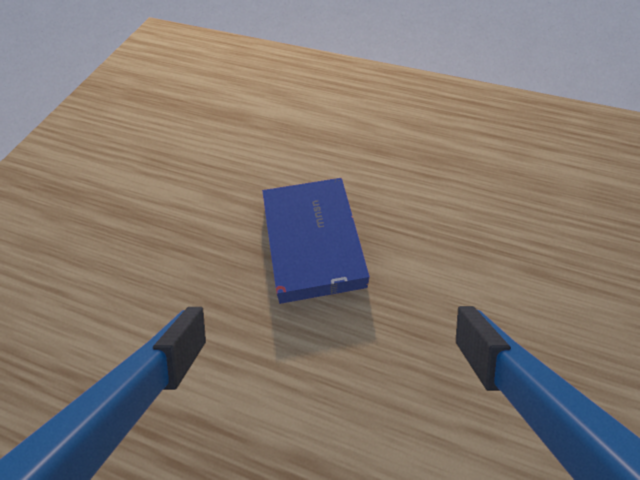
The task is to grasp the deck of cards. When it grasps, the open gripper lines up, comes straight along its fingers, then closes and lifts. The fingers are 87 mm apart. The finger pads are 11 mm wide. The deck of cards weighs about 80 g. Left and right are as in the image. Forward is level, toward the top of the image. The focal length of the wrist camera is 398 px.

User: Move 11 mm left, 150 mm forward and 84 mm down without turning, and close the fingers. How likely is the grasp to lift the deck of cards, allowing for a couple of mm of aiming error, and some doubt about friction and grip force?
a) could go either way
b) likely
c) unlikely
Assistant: c
